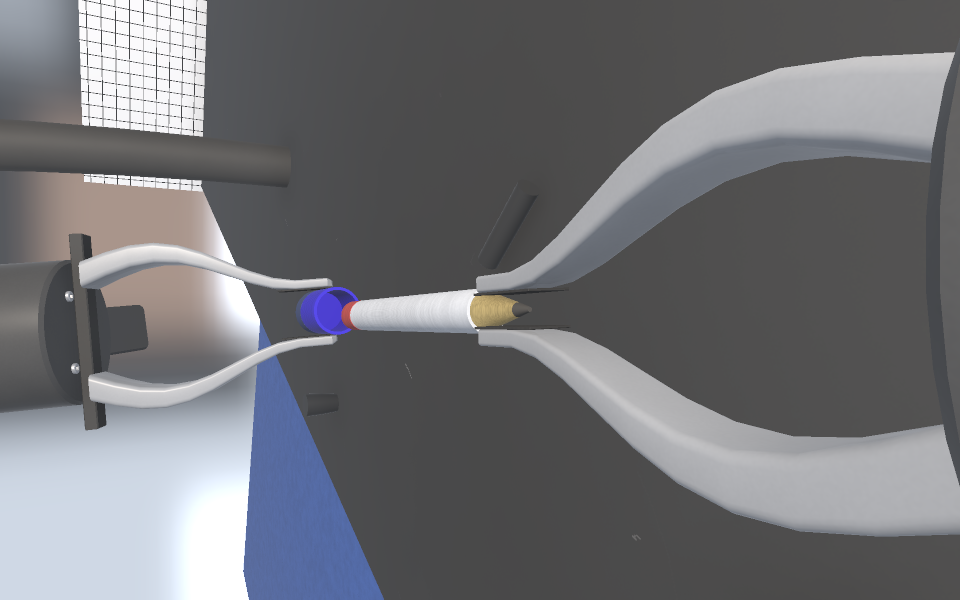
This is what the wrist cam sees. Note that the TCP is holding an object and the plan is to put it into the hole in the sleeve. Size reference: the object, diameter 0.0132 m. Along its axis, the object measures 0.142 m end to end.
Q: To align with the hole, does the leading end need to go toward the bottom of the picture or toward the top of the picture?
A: up
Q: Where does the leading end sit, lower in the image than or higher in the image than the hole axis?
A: lower
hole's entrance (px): [337, 310]
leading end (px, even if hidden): [354, 315]
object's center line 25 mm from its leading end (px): [373, 314]
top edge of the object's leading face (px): [353, 303]
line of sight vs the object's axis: 18 degrees
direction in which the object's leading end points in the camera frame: [-0.49, 0.03, 0.87]
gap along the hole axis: 25.5 mm
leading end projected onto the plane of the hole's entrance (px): [338, 316]
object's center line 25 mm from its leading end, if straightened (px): [372, 314]
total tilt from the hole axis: 0 degrees
